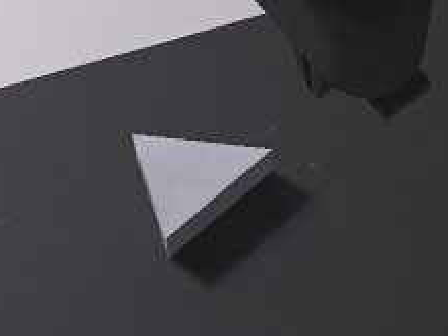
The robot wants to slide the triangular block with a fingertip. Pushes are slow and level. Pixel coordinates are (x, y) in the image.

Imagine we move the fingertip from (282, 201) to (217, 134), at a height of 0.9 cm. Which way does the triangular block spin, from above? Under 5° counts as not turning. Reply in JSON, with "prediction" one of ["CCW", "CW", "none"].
{"prediction": "CCW"}
